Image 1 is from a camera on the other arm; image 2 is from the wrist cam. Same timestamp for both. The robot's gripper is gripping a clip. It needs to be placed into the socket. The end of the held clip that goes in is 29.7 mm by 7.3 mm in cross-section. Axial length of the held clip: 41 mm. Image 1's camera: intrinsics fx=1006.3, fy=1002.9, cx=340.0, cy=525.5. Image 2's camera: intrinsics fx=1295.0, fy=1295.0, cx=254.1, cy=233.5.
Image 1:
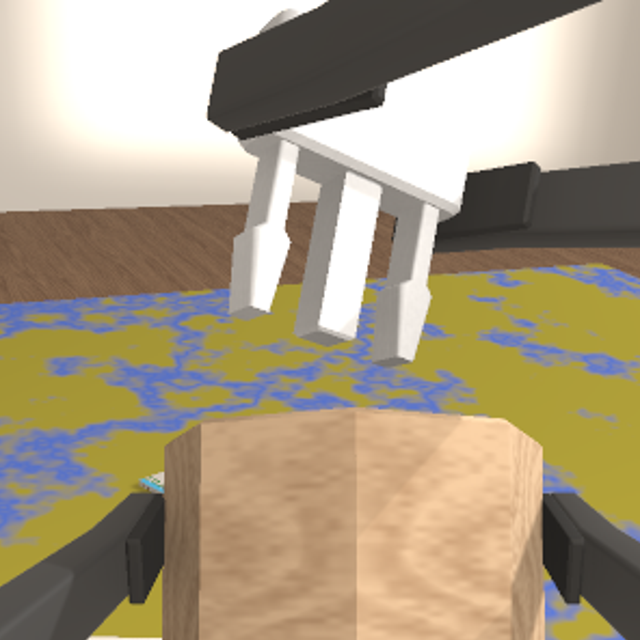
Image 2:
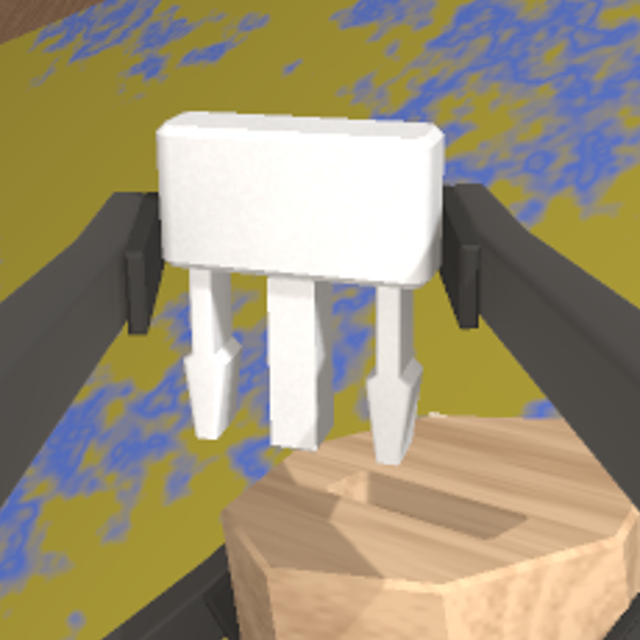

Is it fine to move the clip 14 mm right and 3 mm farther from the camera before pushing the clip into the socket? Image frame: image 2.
No. Swing the clip's rear end 7° left and 7° farther from the camera, pivoting on its leading end. Roll it 31° clockwise, as seen from its rear end. Then make that move, and slide it straight in.

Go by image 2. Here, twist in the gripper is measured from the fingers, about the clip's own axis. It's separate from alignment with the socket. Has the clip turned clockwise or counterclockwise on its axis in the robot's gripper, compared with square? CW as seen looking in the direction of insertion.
clockwise
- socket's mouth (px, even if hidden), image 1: (366, 436)
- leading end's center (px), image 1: (323, 338)
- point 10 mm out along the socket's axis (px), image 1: (366, 372)
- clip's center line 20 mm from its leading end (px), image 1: (347, 203)
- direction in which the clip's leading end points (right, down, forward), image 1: [-0.17, 0.98, -0.09]
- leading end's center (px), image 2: (302, 438)
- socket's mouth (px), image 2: (420, 502)
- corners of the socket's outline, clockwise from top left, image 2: (320, 489), (364, 469), (533, 517), (488, 541)
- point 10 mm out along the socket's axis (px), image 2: (411, 429)
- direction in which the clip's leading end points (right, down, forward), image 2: [0.03, 0.95, 0.30]
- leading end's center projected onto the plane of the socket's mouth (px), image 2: (316, 525)
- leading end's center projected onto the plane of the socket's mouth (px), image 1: (323, 422)

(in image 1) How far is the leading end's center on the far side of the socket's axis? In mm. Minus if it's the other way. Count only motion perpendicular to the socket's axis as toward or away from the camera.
-13

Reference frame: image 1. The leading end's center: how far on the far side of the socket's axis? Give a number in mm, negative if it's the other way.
-13
